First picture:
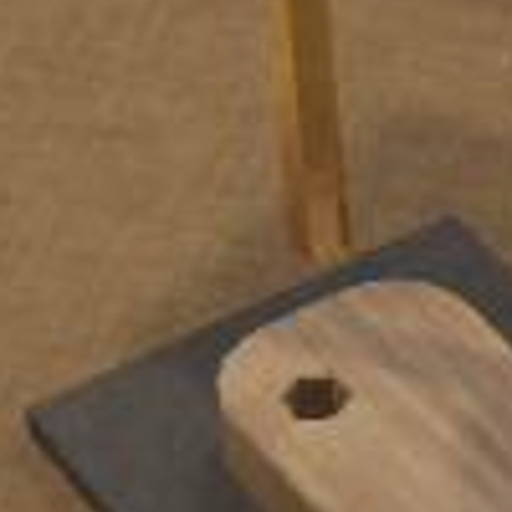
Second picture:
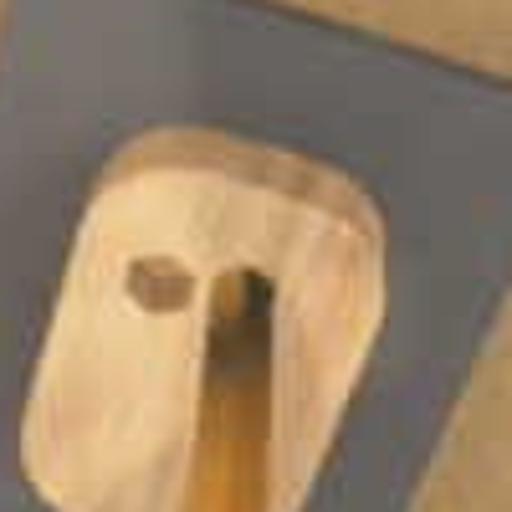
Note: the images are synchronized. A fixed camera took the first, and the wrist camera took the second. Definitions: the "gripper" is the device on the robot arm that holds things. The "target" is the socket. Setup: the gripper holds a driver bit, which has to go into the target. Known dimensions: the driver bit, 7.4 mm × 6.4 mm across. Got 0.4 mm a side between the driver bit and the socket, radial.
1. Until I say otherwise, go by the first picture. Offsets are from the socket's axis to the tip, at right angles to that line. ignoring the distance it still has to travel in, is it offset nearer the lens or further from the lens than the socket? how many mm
further from the lens, 12.2 mm
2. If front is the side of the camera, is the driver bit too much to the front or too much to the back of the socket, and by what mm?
Too much to the back, 12.2 mm.
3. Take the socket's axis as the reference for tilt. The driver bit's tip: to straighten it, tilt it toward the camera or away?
Away, by 4°.
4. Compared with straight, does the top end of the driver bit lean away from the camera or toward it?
away
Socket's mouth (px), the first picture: (316, 395)
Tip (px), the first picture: (320, 246)
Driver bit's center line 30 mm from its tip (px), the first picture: (300, 36)
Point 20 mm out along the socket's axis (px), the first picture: (306, 267)
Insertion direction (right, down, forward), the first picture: [0.03, 0.81, 0.58]
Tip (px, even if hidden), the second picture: (242, 293)
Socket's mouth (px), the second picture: (158, 287)
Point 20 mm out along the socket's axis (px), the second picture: (134, 389)
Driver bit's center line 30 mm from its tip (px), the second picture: (230, 453)
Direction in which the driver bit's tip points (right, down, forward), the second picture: [0.00, -0.48, 0.88]
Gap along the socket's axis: 12.6 mm
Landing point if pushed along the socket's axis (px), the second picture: (251, 233)
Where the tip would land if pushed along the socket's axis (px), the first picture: (326, 326)
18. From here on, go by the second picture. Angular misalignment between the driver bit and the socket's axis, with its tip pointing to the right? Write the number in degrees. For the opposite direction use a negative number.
-2
